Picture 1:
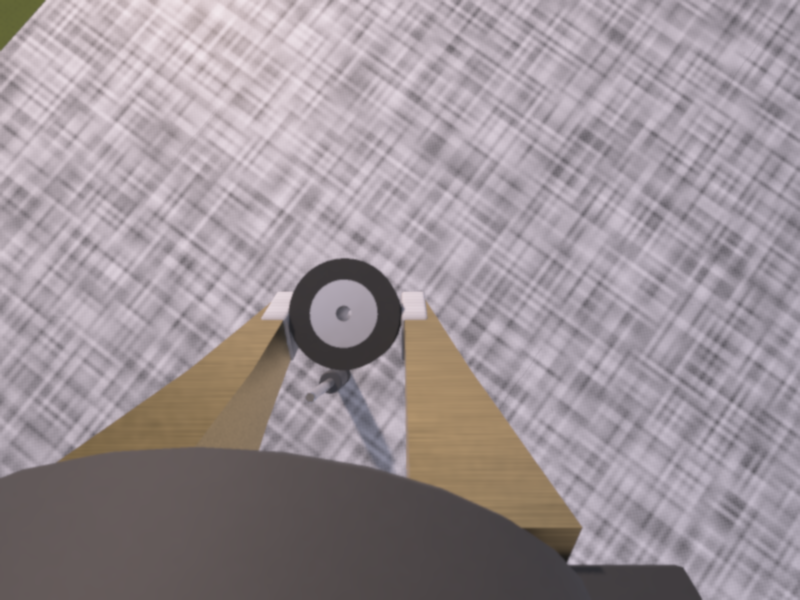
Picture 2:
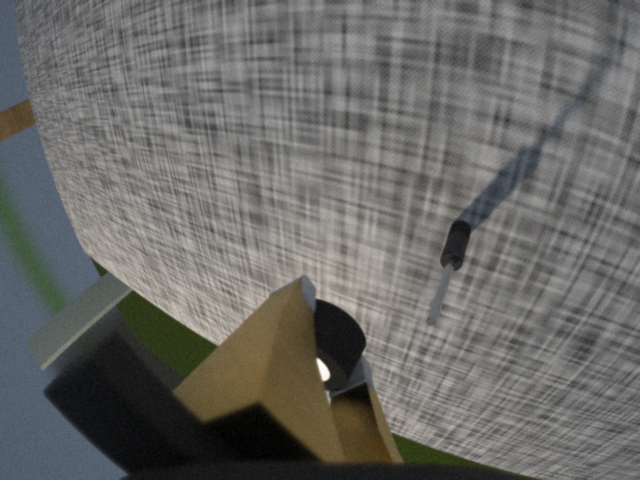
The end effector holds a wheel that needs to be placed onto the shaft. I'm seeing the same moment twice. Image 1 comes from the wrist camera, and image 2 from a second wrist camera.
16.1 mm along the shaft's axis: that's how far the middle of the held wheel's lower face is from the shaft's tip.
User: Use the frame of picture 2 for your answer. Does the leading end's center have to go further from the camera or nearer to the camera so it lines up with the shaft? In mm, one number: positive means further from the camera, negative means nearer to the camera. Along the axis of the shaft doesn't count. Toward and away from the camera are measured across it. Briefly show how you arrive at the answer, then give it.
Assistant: Picture 2: leading end at [326, 327], shaft at [430, 323]
Picture 1: leading end at [354, 315], shaft at [310, 397]
Let g be the gap along the axis, d the offset away from picture 2's camera, and s the offset to the right in picture 2
s ≈ -31.8 mm
In picture 2 it looks 13.9 mm out along the axis: 0.74 g + 0.66 d + 0.12 s = 13.9
In picture 1 it looks -12.3 mm across the axis (down is positive): -0.99 d + 0.11 s = -12.3
Solving: g = 16.0 mm, d = 8.9 mm
Answer: -8.9
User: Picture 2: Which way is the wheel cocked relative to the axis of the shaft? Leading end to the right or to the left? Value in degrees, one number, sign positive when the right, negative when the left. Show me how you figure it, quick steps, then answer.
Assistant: Leading end at [326, 327]
10 mm back along its center line: [313, 349]
If it were straight, that would be at [312, 348]
The difference has a component of 1.1 px to the right
At about 2.97 px/mm, that's 1.1 / 2.97 = 0.4 mm
Its tail end leans asin(0.4 / 10) = 2° that way, so its leading end points to the left
Answer: -2
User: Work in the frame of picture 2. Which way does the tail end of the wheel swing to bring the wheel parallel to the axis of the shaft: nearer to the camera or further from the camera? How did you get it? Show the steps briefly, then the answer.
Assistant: Leading end at [326, 327]
10 mm back along its center line: [313, 349]
If it were straight, that would be at [312, 348]
The difference has a component of 0.5 px further from the camera
At about 1.49 px/mm, that's 0.5 / 1.49 = 0.3 mm
Its tail end leans asin(0.3 / 10) = 2° that way, so its leading end points nearer to the camera
Answer: nearer
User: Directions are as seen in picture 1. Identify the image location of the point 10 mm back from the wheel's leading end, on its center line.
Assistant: [348, 314]
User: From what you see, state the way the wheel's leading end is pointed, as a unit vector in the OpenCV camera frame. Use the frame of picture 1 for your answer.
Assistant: [0.05, 0.08, 1.00]
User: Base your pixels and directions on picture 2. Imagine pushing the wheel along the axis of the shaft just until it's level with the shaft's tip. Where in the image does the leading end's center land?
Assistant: [346, 298]
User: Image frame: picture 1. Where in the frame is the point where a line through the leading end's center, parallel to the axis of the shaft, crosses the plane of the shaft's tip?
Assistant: [359, 317]
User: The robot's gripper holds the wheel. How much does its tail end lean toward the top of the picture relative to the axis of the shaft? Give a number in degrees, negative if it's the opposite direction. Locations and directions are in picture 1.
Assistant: 0
